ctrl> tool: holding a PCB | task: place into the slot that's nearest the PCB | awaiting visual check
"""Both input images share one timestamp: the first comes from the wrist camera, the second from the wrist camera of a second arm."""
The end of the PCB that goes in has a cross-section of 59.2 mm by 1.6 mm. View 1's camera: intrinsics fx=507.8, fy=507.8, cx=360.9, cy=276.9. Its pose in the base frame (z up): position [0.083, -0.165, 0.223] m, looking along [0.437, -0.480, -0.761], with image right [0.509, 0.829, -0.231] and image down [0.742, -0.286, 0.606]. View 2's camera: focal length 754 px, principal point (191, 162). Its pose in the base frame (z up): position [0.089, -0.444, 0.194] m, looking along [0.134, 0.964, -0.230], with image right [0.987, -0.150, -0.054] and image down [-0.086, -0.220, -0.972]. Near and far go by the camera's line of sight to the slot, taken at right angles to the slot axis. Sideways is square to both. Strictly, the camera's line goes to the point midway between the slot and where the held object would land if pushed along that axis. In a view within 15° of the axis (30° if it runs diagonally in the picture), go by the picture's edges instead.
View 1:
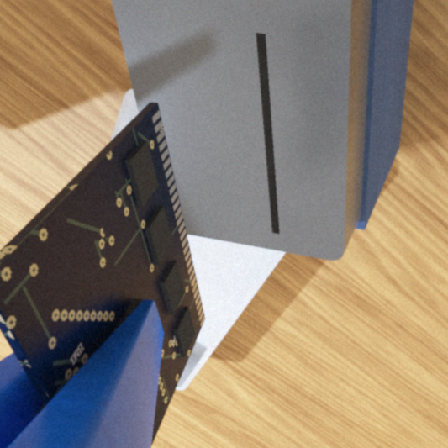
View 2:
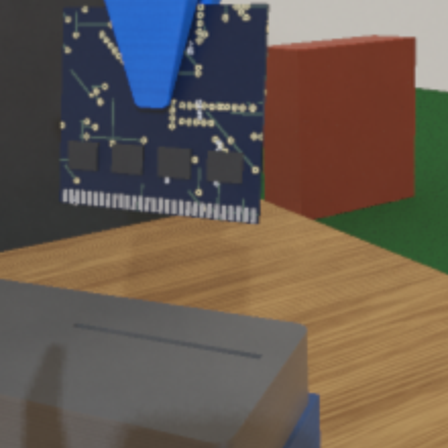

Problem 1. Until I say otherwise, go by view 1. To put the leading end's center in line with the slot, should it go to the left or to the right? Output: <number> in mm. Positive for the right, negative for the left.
2
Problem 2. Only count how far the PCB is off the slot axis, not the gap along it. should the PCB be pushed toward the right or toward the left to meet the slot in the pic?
toward the right
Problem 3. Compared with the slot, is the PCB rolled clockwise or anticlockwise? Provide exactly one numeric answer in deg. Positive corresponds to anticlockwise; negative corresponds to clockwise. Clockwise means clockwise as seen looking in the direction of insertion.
0
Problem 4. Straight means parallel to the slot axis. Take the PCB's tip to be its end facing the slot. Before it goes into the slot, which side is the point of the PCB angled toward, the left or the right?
It's angled toward the left.
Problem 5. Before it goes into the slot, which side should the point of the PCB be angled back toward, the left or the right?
It should be angled back toward the right.
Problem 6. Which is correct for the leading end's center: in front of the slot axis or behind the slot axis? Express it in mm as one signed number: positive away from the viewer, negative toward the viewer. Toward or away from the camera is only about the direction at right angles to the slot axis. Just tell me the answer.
6
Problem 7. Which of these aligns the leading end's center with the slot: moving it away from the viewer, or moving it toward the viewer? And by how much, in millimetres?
Toward, 6 mm
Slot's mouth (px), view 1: (269, 146)
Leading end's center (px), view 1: (182, 227)
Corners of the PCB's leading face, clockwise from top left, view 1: (151, 106), (159, 106), (205, 315), (199, 315)
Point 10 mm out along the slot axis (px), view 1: (255, 161)
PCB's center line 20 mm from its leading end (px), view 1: (149, 283)
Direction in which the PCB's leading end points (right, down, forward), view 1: [0.06, -0.64, 0.76]
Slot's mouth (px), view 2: (161, 339)
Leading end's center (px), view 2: (153, 212)
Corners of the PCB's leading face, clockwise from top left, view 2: (62, 202), (65, 202), (256, 223), (253, 224)
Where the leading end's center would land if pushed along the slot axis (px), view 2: (163, 351)
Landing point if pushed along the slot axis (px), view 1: (250, 154)
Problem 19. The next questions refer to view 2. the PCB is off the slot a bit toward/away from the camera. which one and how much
toward, 7 mm
